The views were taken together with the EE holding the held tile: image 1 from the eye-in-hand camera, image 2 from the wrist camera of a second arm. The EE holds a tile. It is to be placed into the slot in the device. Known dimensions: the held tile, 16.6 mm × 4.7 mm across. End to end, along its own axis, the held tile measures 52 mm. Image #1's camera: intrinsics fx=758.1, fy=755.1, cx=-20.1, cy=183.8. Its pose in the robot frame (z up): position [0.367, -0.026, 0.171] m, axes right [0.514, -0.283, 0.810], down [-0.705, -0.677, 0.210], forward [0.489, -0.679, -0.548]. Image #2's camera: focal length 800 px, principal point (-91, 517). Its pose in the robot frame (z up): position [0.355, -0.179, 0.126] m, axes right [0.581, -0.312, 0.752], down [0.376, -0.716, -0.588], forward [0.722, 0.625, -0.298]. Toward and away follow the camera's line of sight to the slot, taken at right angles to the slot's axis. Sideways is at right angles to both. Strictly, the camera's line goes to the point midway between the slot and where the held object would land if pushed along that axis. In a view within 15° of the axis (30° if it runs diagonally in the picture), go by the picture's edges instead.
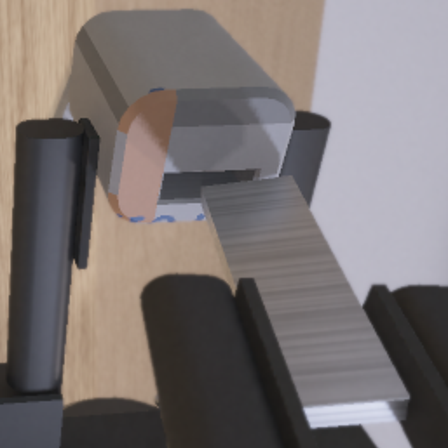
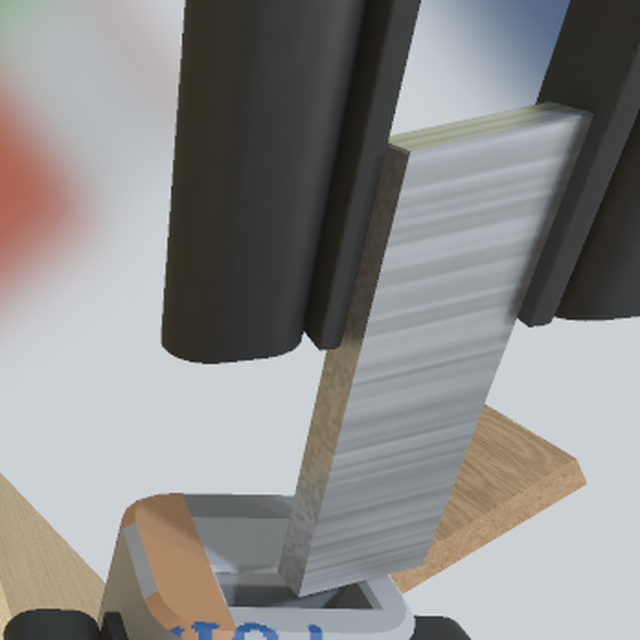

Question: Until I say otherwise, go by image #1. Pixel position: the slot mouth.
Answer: (208, 186)
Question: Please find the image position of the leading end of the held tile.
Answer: (245, 190)
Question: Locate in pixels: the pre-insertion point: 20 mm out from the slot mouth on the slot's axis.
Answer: (249, 252)
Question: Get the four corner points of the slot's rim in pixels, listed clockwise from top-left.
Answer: (165, 175), (257, 171), (250, 197), (159, 202)
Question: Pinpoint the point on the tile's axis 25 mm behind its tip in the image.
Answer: (283, 278)
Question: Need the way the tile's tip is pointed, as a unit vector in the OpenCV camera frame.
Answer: [0.04, -0.57, 0.82]
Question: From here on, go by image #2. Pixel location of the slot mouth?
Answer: (293, 586)
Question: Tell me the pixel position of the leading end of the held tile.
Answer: (348, 570)
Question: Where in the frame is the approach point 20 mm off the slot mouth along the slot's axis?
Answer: (351, 459)
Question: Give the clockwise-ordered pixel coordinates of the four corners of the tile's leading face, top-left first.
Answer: (277, 573), (397, 542), (422, 566), (298, 598)
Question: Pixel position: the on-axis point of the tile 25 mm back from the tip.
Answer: (399, 401)
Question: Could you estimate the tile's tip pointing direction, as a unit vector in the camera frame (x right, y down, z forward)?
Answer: [0.13, 0.76, 0.64]
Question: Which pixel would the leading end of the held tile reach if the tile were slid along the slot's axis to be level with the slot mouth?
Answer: (341, 584)
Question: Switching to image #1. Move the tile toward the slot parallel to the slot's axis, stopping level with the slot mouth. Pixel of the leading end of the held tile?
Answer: (240, 183)
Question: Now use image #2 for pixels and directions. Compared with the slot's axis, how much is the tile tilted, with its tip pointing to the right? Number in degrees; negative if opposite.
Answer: 7
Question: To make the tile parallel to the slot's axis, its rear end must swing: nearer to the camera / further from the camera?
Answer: further
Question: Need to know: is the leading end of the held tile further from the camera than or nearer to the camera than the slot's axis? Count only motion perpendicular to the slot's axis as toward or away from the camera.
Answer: further
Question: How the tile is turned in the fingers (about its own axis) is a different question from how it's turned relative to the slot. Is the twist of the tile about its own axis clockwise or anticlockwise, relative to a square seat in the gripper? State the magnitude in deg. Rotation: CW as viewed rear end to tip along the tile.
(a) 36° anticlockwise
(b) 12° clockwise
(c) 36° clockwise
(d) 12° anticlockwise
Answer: d
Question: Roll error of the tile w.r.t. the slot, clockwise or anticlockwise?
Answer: anticlockwise
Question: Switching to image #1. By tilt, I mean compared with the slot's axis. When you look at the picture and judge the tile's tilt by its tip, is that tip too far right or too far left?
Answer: The tip is too far right.
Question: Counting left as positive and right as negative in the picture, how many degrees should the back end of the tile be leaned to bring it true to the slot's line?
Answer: -7°
